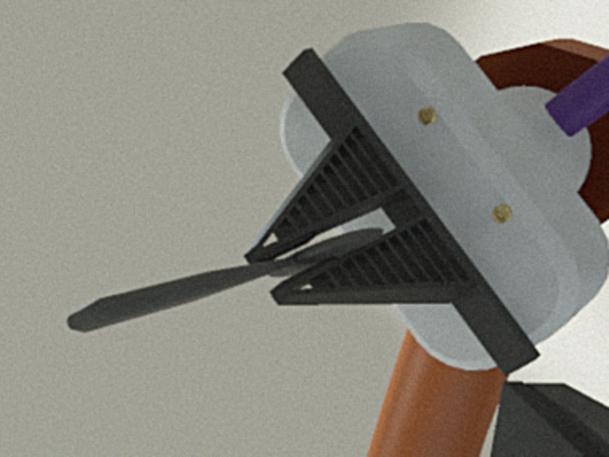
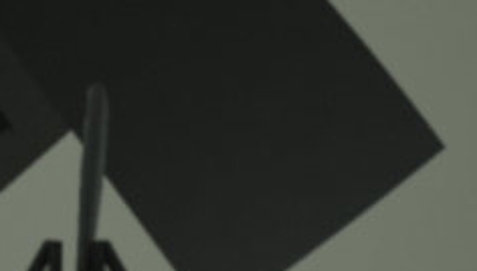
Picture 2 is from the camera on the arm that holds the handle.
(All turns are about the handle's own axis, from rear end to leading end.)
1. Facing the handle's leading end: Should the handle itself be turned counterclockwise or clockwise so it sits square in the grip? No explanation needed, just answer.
counterclockwise
